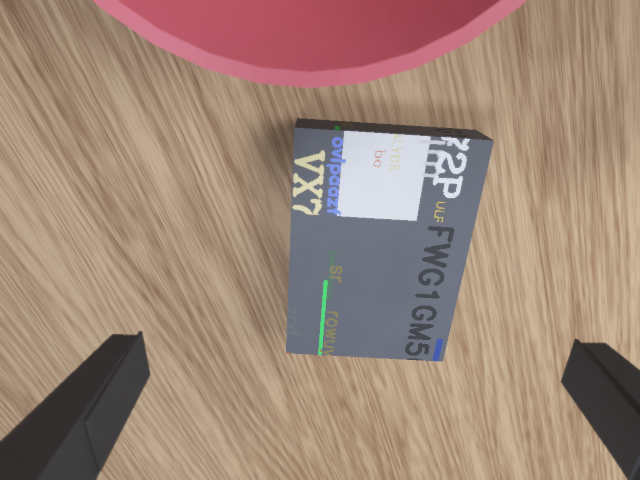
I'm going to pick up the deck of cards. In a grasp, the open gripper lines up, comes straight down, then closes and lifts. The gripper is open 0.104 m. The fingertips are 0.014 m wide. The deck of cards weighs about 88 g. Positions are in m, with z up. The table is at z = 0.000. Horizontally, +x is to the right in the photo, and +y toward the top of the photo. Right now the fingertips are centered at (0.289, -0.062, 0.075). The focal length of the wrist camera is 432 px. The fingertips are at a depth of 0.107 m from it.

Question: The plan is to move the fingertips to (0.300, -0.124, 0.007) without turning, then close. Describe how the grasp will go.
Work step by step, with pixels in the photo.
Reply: Open fingertips: (248, 362) and (479, 366)
Their height above the table: 0.007 m
Way in: clear.
Between the pads: nothing. They close 0.005 m to the side of it.
Answer: The fingers miss it, and close on air.

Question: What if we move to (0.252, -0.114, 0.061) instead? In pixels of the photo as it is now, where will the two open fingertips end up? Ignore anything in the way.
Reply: (76, 450) and (392, 456)

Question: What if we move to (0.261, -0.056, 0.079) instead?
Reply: (17, 344) and (458, 351)

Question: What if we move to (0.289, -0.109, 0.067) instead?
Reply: (182, 456) and (516, 462)

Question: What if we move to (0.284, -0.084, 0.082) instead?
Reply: (132, 439) and (537, 446)

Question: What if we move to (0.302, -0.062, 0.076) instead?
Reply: (198, 354) and (620, 361)

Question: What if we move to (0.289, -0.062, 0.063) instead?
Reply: (163, 323) and (544, 330)

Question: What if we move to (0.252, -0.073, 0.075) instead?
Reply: (9, 386) and (412, 393)
